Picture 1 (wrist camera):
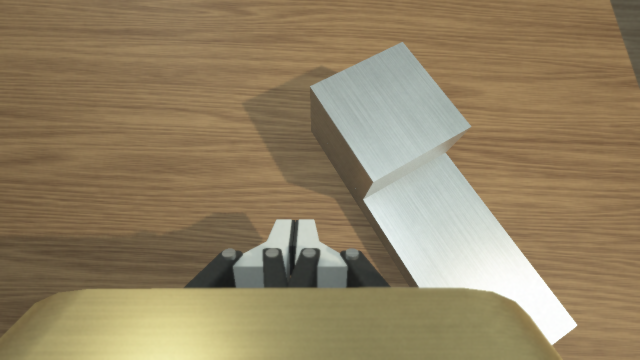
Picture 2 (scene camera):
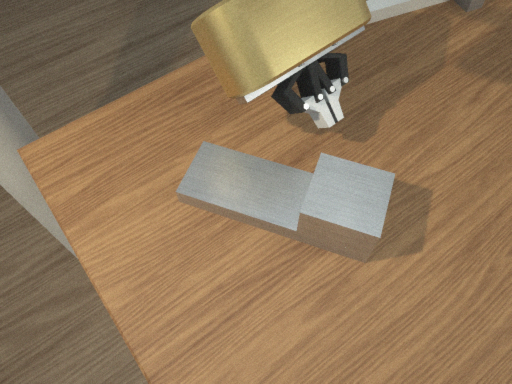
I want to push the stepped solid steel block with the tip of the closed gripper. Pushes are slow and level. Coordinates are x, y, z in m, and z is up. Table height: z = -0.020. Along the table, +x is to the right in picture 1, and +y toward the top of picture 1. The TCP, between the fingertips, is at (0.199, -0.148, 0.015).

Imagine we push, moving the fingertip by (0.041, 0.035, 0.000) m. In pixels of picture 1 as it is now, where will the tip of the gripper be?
(383, 161)

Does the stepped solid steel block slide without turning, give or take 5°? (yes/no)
no

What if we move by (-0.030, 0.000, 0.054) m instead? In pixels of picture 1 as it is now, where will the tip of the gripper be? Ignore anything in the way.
(171, 205)

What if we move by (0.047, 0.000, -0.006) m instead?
(399, 237)
